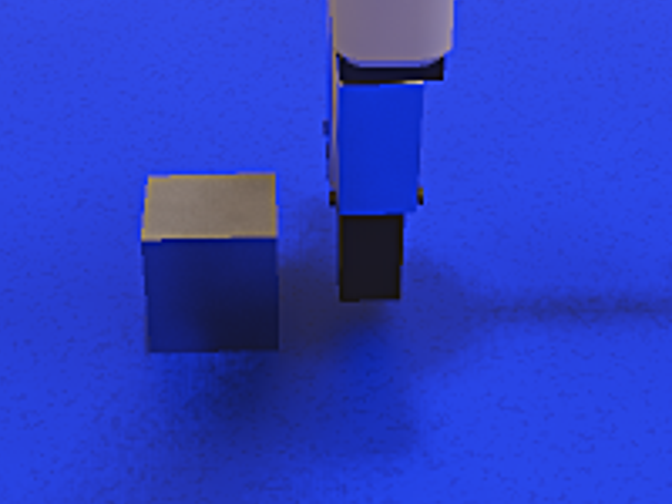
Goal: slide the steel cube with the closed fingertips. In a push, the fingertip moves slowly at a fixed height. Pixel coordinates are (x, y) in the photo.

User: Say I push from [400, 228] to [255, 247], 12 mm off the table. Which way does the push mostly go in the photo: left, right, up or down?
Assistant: left

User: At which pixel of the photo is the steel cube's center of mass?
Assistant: [213, 262]

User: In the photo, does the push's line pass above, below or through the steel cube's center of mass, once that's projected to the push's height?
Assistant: Above it

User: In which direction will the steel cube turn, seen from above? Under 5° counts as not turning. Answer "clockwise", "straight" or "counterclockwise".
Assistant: counterclockwise
